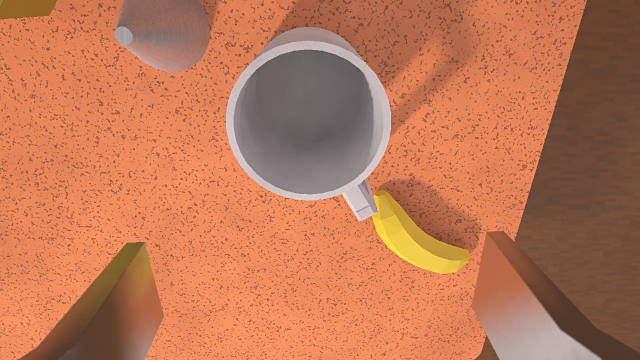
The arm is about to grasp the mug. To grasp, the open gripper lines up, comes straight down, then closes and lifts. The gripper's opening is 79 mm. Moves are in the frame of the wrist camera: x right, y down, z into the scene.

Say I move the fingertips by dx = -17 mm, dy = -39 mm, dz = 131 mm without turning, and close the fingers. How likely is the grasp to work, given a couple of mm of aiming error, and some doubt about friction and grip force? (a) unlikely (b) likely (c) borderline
a

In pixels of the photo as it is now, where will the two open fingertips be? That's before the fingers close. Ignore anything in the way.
(222, 155) and (357, 151)
